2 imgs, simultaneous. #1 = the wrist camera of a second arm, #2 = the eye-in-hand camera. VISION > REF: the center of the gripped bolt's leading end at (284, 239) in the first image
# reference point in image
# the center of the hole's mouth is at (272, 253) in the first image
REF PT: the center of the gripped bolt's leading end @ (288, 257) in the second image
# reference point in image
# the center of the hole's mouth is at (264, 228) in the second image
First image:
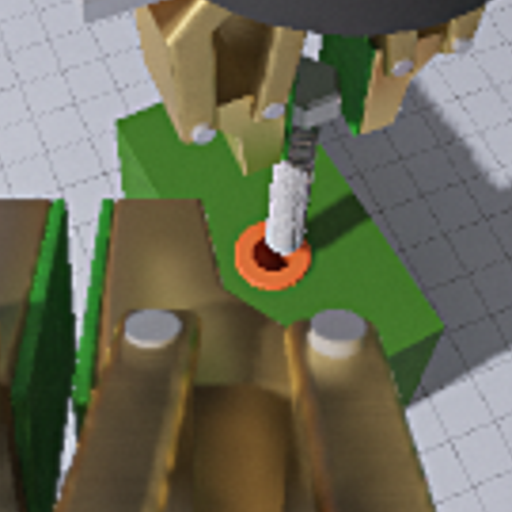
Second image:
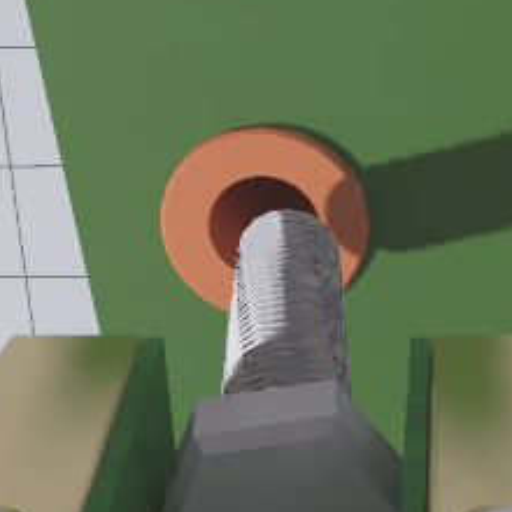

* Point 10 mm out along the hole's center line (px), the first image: (274, 234)
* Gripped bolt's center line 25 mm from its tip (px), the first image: (292, 176)
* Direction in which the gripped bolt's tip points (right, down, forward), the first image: [-0.02, 0.60, 0.80]
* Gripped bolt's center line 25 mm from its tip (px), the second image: (287, 352)
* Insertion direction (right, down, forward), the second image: [-0.02, -0.50, 0.87]
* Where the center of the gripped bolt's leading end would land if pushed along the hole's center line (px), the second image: (292, 231)
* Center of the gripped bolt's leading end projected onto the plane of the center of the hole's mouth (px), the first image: (282, 251)
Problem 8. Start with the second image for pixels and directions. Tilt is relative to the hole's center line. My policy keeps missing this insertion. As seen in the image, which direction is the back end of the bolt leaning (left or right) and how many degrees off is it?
Right, 2 degrees
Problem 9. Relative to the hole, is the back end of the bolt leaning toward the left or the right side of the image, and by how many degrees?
Toward the right side, 2 degrees
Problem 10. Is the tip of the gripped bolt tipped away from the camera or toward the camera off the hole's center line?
Away
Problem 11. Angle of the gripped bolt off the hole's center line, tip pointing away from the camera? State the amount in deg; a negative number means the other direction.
7
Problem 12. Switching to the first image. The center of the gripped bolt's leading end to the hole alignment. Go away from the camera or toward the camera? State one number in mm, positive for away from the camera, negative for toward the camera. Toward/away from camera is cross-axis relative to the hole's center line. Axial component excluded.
-1.1
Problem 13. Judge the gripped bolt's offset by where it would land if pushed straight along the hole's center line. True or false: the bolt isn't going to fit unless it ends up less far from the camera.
True
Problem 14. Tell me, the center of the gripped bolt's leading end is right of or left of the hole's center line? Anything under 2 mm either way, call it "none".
Right
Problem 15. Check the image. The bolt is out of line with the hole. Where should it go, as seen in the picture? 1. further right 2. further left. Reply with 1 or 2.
2
